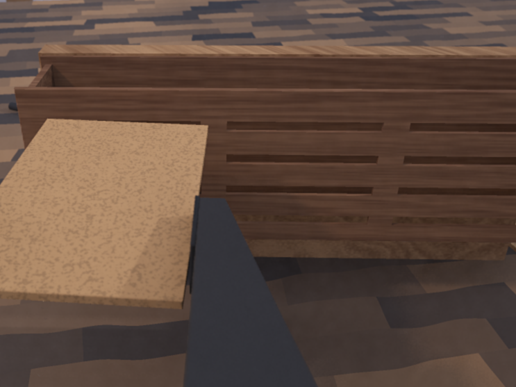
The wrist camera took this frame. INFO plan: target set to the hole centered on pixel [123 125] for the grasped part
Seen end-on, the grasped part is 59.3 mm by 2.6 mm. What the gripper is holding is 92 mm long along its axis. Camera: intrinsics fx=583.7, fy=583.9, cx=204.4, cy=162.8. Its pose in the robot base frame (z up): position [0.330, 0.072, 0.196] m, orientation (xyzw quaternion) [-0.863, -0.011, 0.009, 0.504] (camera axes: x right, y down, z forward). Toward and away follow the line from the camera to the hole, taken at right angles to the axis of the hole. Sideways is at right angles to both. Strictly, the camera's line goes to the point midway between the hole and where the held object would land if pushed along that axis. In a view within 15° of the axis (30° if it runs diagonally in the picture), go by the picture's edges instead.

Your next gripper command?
Tilt the grasped part's rear end 2 degrees right, pivoting on its tip. Shift the grasped part 1.3 mm left and 8.6 mm away from the camera. Then guide it straight in.

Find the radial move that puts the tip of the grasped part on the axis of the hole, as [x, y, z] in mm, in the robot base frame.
[-4.3, 0.0, -7.5]

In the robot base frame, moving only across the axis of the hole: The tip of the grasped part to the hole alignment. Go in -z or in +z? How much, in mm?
-z, 7.5 mm

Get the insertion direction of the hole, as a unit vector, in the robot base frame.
[0.00, 1.00, 0.00]
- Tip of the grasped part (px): [127, 124]
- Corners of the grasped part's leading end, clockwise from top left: [47, 118], [208, 125], [208, 131], [48, 124]
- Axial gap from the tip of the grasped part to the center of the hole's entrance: 15.1 mm
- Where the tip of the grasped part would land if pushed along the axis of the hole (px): [133, 108]
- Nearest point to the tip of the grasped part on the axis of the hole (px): [117, 143]
